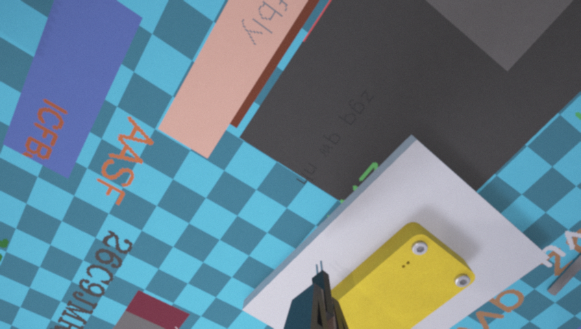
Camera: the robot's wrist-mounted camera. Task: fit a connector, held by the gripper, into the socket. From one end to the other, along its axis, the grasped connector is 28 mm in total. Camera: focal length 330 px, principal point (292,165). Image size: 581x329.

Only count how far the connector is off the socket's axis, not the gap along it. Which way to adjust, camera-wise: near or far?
Far.

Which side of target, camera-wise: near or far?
Near.

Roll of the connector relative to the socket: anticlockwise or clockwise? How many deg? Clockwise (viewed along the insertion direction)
Can't tell exactly from this view: somewhere between 20 degrees clockwise and 16 degrees anticlockwise. A closer look or another angle would help.

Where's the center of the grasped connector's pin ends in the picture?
(318,263)

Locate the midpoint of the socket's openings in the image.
(406,264)

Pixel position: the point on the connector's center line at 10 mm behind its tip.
(320,280)

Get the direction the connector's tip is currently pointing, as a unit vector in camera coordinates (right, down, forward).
[0.00, -0.40, 0.92]

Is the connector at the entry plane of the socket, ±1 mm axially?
yes

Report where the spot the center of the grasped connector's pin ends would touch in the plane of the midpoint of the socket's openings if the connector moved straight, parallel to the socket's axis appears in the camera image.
(318,262)
